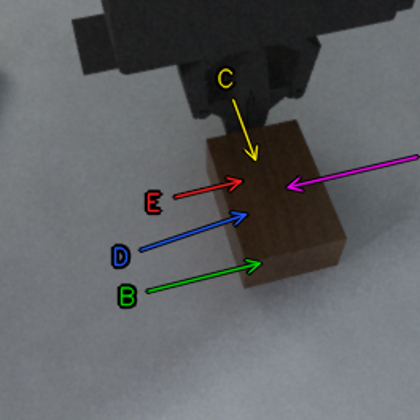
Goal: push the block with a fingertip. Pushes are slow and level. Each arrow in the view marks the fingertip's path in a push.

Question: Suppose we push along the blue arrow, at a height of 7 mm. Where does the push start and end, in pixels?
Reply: From (141, 250) to (245, 214)

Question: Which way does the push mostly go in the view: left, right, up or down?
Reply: right

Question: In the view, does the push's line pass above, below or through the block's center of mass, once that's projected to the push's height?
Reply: Through it

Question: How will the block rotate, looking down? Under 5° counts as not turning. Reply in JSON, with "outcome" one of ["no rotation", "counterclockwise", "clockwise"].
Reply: {"outcome": "no rotation"}
